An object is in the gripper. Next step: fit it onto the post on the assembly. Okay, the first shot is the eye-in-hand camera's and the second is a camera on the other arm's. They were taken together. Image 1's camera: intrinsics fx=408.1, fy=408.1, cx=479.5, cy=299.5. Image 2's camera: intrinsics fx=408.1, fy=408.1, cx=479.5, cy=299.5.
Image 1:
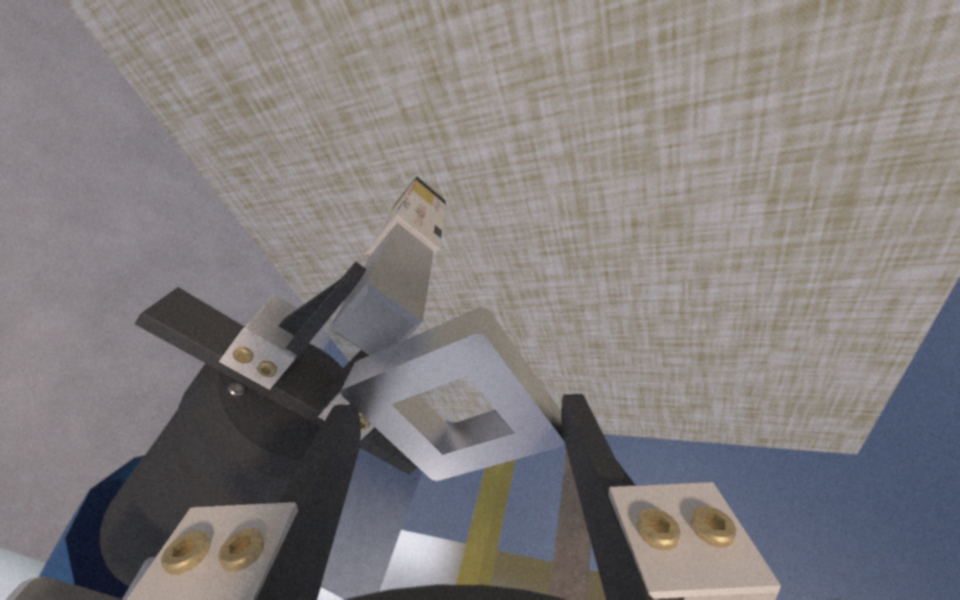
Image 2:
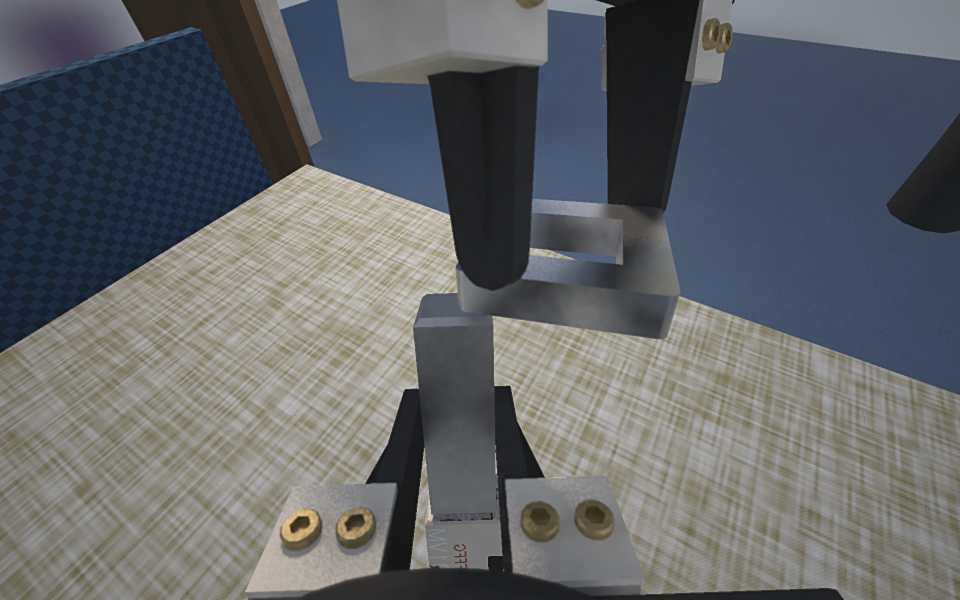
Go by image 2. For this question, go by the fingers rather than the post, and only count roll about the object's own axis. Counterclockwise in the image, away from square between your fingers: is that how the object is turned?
Yes
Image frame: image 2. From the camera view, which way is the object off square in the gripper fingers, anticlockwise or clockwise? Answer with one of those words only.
anticlockwise
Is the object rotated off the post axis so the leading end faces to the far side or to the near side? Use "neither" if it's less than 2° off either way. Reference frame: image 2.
far side
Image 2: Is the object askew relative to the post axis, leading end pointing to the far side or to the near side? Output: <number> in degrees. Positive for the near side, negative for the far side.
-12
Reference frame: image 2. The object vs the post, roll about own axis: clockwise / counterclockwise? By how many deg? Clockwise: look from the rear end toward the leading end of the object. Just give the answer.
clockwise, 17°
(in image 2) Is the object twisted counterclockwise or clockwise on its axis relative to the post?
clockwise
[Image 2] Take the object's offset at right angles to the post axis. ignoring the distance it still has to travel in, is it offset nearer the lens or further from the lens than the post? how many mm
further from the lens, 4.6 mm
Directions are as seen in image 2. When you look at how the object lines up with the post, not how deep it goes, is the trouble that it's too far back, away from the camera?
Yes
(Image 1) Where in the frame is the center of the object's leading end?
(459, 388)
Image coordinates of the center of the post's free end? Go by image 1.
(374, 328)
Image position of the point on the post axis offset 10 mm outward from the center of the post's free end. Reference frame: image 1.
(367, 349)
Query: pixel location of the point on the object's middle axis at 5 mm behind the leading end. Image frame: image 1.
(456, 403)
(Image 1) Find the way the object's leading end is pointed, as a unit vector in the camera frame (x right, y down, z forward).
[0.09, -0.57, 0.82]
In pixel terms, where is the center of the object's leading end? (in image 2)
(566, 273)
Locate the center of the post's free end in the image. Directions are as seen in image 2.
(454, 304)
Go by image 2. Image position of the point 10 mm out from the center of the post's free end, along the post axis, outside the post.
(452, 262)
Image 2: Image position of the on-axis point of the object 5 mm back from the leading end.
(568, 254)
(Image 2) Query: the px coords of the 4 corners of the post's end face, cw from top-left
(426, 293), (484, 292), (486, 316), (420, 318)
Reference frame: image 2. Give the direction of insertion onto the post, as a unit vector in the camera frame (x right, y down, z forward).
[0.03, 0.93, 0.38]
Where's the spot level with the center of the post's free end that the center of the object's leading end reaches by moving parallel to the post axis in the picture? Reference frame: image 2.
(565, 296)
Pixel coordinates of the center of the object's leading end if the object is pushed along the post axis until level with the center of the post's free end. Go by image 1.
(459, 375)
